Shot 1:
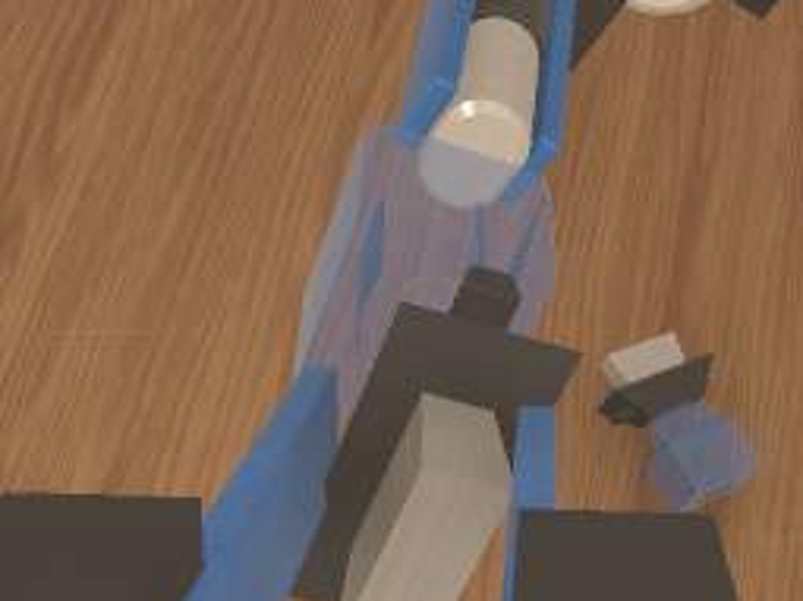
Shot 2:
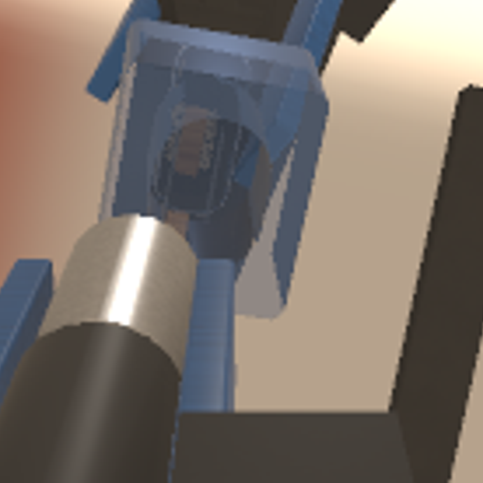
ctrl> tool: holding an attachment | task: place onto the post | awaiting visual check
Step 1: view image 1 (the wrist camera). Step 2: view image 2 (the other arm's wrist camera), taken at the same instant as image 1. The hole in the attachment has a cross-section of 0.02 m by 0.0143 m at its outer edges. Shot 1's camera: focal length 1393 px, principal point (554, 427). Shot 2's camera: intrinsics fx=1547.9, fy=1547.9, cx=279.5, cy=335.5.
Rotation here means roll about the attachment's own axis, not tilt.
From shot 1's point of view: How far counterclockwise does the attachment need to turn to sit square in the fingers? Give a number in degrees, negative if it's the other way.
+21
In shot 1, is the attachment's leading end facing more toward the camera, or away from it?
Away
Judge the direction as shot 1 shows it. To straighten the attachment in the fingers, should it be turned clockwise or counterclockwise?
Counterclockwise
